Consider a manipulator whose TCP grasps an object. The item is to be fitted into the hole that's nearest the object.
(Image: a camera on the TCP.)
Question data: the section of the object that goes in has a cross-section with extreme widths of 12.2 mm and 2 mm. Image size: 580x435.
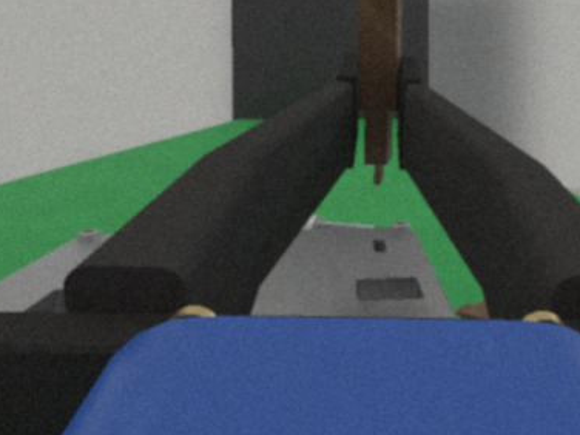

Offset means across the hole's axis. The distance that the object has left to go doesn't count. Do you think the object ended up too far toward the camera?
No
